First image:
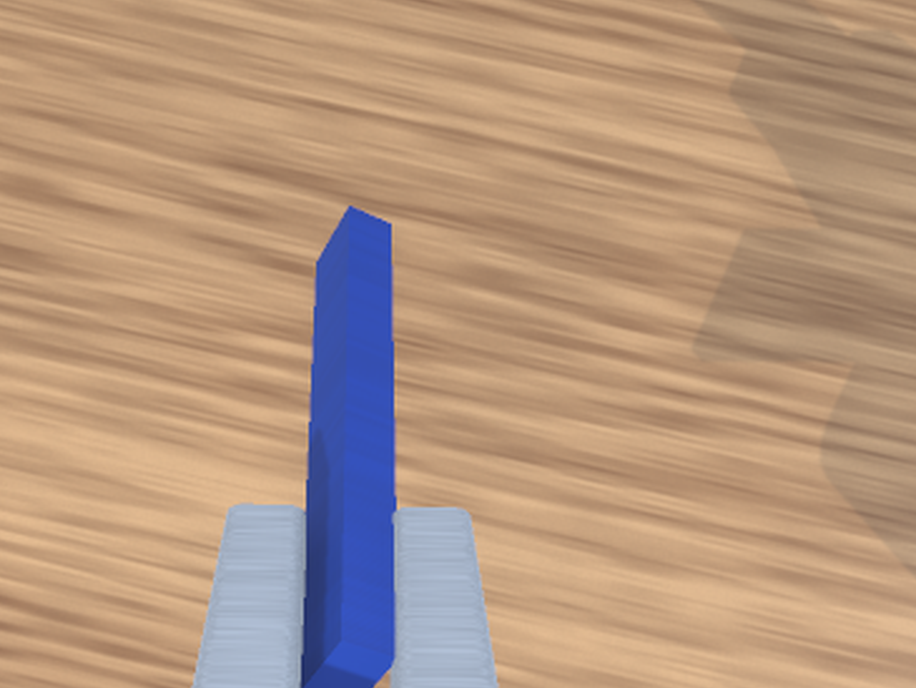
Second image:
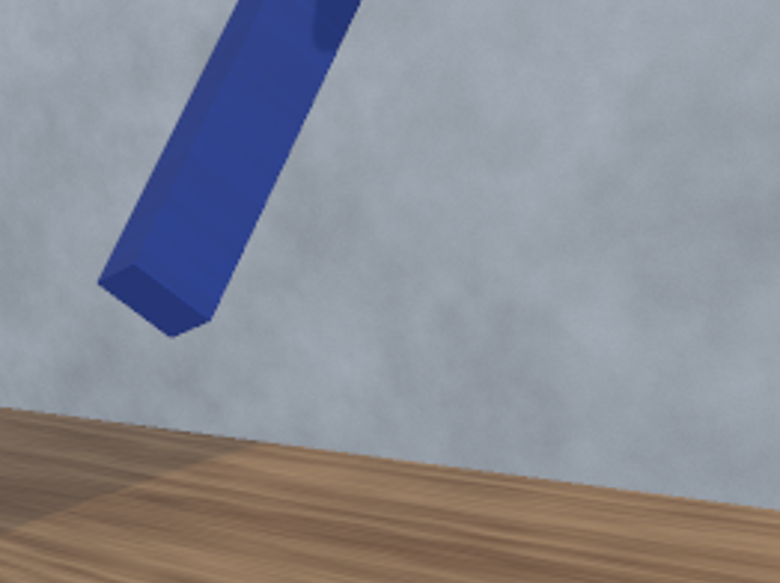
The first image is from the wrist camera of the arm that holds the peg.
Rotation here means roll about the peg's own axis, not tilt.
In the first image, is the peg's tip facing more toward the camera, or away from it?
away
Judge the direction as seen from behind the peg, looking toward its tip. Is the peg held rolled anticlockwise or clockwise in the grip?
clockwise
